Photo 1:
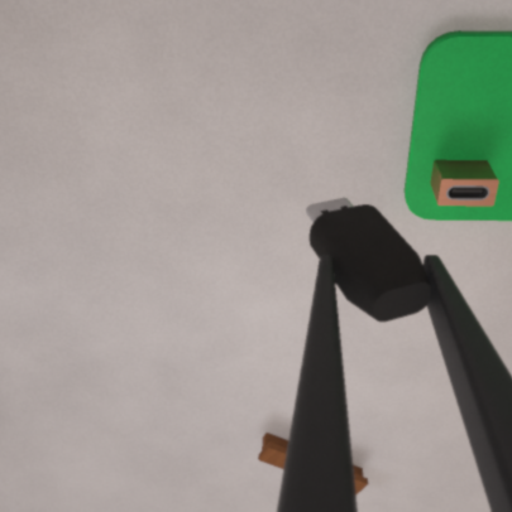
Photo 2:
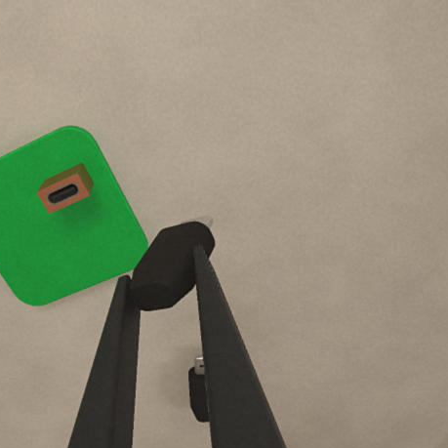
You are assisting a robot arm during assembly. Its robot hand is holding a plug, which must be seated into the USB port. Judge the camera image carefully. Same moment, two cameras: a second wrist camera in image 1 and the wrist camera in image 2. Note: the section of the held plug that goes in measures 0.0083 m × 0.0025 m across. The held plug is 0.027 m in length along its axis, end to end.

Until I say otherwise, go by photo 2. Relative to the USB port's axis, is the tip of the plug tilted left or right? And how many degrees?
right, 16 degrees
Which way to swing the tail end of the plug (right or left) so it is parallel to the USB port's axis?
right
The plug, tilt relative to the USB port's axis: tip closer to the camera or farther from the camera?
closer
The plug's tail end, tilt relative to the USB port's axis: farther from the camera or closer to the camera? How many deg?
farther, 13 degrees
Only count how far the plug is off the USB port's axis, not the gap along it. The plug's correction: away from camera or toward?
Away from the camera.
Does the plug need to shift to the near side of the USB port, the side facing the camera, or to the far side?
far
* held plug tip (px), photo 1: (326, 206)
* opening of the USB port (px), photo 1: (467, 192)
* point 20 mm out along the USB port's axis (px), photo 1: (491, 246)
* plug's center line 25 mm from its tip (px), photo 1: (395, 293)
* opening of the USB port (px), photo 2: (63, 193)
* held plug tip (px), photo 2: (196, 222)
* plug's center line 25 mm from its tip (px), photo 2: (156, 290)
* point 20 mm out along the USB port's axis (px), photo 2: (47, 224)
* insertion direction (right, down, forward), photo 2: [0.03, -0.51, 0.86]
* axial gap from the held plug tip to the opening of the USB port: 25 mm
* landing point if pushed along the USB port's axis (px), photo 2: (193, 184)
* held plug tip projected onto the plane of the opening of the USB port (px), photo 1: (322, 143)
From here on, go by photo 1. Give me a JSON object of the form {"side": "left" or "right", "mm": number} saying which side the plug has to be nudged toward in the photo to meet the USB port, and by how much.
{"side": "right", "mm": 27}
